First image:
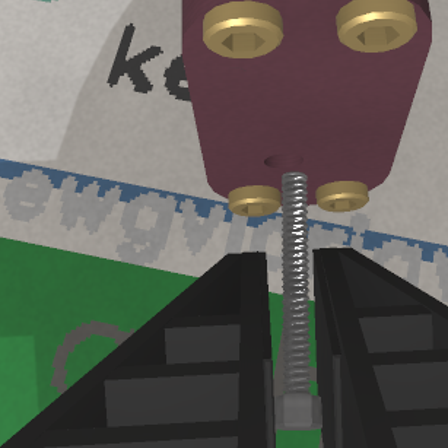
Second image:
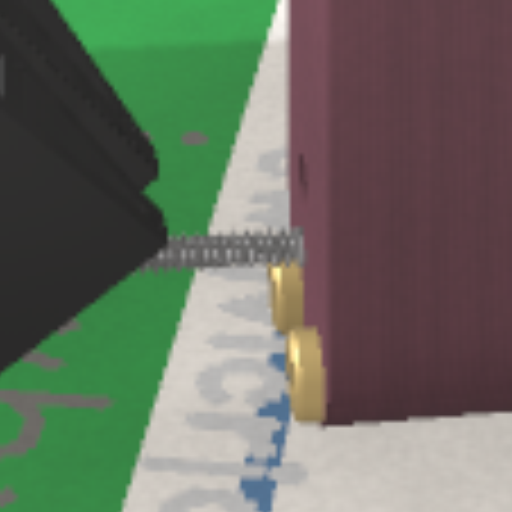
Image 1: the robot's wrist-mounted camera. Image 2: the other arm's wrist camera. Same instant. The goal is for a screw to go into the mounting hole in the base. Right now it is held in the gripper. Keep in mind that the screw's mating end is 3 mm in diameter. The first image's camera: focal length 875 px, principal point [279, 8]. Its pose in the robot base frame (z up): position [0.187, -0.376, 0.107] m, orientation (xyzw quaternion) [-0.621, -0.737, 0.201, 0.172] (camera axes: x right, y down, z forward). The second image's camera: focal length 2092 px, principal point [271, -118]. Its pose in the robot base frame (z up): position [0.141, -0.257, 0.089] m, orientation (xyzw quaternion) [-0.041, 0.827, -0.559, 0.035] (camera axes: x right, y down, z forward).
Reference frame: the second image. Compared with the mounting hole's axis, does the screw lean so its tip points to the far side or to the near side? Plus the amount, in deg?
Near side, 3 deg

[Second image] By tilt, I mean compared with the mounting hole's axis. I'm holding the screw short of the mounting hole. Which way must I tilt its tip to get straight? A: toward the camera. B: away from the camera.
B

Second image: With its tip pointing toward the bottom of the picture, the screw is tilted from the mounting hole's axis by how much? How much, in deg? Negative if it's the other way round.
1

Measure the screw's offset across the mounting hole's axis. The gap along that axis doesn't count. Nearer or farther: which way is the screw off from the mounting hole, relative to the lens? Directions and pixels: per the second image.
Farther

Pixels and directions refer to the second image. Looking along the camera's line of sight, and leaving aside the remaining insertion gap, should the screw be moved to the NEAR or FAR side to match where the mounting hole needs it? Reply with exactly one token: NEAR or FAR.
NEAR
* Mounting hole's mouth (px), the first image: [283, 161]
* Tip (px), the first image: [294, 175]
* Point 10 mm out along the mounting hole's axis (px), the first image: [289, 252]
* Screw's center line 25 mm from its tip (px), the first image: [297, 418]
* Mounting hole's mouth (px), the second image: [303, 185]
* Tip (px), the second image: [303, 246]
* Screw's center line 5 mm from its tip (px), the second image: [230, 250]
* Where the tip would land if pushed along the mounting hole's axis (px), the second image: [306, 246]
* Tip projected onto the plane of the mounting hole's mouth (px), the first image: [294, 173]

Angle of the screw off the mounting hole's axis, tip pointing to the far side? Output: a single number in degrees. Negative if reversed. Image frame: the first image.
0
